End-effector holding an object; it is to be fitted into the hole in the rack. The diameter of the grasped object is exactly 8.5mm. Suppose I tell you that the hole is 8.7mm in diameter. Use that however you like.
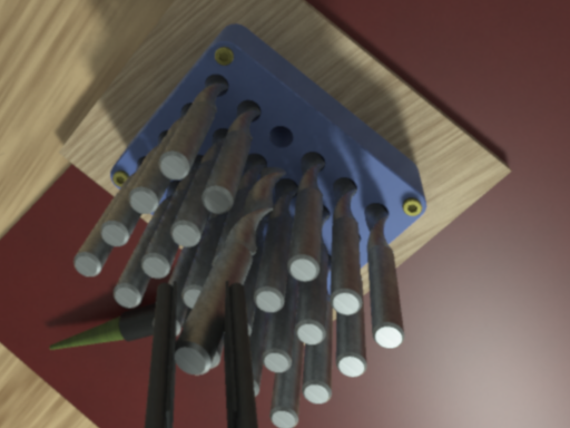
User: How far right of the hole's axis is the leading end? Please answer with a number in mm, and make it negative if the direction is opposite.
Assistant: -0.1

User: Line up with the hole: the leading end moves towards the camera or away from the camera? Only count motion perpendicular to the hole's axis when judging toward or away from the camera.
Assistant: Towards

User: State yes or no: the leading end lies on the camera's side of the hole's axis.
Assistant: No

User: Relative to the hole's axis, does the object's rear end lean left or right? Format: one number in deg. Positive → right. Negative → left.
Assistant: -6

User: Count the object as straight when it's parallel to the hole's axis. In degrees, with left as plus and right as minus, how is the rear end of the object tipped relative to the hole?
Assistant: +6°

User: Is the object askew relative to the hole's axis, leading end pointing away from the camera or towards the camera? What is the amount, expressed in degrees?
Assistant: 1° towards
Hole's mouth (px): (281, 136)
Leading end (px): (273, 172)
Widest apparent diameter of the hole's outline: 25 px
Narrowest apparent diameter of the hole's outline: 22 px
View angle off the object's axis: 32°
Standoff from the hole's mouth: 23.0 mm
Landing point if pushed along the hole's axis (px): (280, 140)
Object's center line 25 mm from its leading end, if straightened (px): (264, 215)
